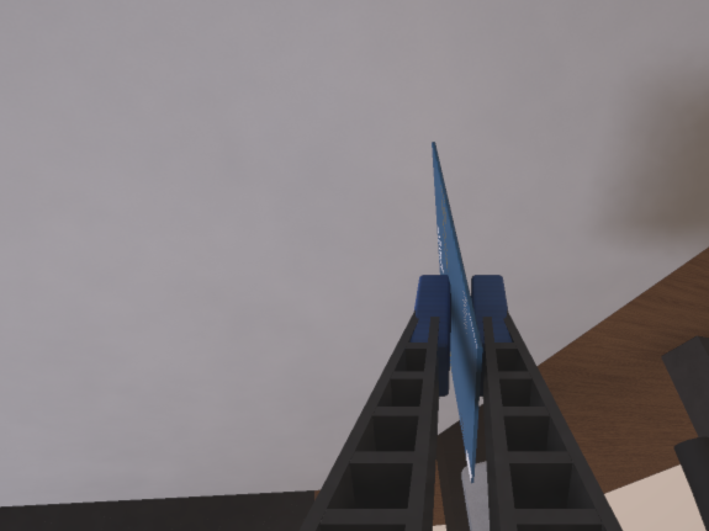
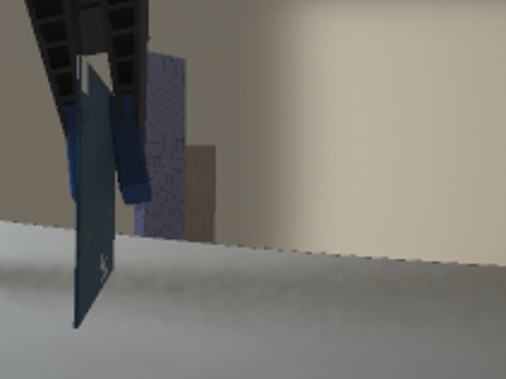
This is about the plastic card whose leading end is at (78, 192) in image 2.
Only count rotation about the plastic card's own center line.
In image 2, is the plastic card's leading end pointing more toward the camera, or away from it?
toward
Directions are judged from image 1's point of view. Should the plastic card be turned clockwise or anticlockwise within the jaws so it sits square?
clockwise
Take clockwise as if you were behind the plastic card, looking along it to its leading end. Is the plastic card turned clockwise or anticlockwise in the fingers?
anticlockwise
